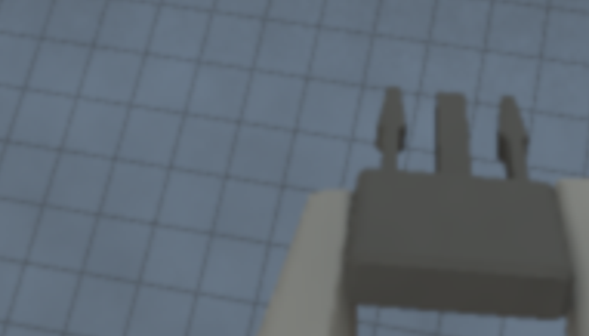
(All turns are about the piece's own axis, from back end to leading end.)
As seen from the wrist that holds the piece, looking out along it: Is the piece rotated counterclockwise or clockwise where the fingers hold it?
Clockwise

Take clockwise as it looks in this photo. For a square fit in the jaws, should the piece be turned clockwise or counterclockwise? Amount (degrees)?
9° counterclockwise
